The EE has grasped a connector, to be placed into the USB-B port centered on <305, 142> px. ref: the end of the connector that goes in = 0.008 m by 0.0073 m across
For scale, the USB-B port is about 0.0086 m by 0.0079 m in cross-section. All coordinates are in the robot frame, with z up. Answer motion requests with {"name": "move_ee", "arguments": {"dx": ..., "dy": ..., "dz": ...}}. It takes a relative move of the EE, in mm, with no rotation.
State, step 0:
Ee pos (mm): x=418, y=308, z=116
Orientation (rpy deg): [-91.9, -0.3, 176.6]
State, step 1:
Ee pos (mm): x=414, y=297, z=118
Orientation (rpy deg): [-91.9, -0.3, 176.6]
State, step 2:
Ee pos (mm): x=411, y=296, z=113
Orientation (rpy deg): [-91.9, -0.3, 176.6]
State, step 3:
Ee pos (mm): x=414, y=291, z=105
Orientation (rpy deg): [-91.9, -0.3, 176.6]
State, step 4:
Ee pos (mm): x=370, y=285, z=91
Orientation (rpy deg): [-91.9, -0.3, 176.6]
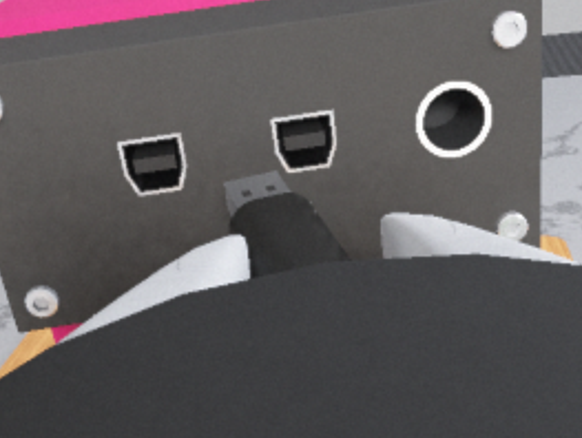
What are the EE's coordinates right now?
x=370, y=285, z=91
